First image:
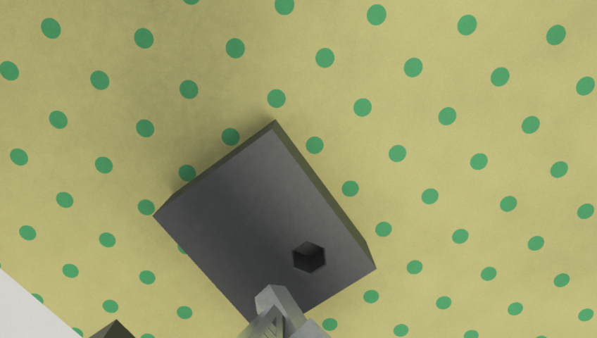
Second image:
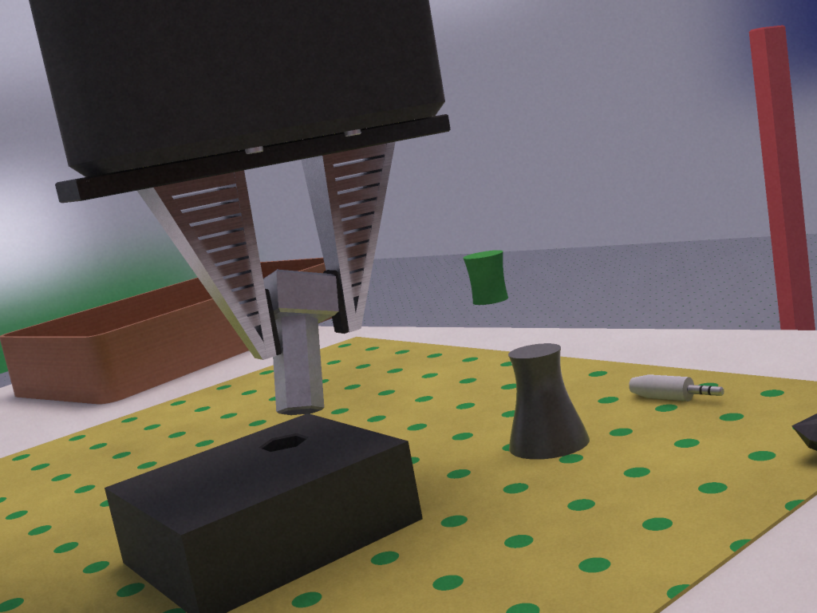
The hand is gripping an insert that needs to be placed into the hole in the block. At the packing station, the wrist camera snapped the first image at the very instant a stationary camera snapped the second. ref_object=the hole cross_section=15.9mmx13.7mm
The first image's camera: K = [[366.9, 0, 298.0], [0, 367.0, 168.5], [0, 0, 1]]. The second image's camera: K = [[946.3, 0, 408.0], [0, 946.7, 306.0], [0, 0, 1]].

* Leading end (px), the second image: (300, 411)
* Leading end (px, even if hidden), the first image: (270, 298)
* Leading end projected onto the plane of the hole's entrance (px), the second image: (309, 453)
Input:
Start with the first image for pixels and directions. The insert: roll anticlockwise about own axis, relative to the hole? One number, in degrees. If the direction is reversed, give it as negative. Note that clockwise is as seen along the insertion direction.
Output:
0.0
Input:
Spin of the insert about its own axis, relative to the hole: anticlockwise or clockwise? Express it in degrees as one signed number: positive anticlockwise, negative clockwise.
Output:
0.0
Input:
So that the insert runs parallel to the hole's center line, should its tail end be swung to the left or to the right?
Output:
Left
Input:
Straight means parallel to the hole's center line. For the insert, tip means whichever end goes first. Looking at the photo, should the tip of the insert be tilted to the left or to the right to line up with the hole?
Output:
To the right.
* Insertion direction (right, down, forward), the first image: [-0.01, -0.28, 0.96]
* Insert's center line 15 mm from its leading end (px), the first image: (284, 322)
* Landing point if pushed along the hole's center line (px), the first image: (272, 278)
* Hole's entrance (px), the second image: (283, 442)
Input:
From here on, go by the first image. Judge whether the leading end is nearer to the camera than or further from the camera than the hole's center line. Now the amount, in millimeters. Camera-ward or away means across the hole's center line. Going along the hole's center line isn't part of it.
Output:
Further, 10.6 mm
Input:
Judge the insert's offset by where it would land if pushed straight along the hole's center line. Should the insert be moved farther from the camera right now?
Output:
No
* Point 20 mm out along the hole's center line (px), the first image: (310, 285)
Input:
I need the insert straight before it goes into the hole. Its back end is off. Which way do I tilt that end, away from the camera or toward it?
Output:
Toward the camera.
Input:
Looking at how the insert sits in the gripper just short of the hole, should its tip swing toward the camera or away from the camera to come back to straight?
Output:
Its tip should swing 3.6° away from the camera.
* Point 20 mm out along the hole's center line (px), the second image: (272, 385)
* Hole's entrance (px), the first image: (308, 258)
